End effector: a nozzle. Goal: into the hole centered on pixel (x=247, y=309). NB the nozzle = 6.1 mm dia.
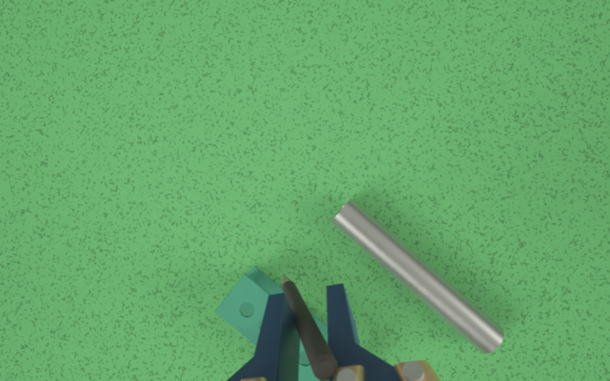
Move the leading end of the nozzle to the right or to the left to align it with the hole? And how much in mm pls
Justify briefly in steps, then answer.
Tip at [283, 275], hole at [247, 309]
Gap along the axis ≈ 9.2 mm
Pushed straight in, it lands at [285, 271]
Its miss has a component of 38.4 px to the right
Scale that way ≈ 1.87 px/mm
Offset = 38.4 / 1.87 = 20.5 mm
Answer: 20.5 mm left
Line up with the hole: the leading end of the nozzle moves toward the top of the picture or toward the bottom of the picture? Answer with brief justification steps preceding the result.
Tip at [283, 275], hole at [247, 309]
Gap along the axis ≈ 9.2 mm
Pushed straight in, it lands at [285, 271]
Its miss has a component of 38.6 px toward the top of the picture
Scale that way ≈ 1.9 px/mm
Offset = 38.6 / 1.9 = 20.3 mm
Answer: Down
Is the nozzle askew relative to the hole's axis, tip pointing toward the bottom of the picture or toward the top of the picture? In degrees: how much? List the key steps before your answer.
Tip at [283, 275]
50 mm back along its center line: [296, 304]
If it were straight, that would be at [267, 301]
The difference has a component of 2.9 px toward the bottom of the picture
At about 2.72 px/mm, that's 2.9 / 2.72 = 1.1 mm
Its back end leans asin(1.1 / 50) = 1° that way, so its tip points toward the top of the picture
Answer: 1 degree up
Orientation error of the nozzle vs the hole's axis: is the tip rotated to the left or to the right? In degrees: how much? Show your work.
Tip at [283, 275]
50 mm back along its center line: [296, 304]
If it were straight, that would be at [267, 301]
The difference has a component of 28.5 px to the right
At about 2.68 px/mm, that's 28.5 / 2.68 = 10.6 mm
Its back end leans asin(10.6 / 50) = 12° that way, so its tip points to the left
Answer: 12 degrees left
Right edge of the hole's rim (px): [254, 309]
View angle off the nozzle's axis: 13 degrees
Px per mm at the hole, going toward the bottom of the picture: 1.9
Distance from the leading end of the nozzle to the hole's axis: 28.9 mm
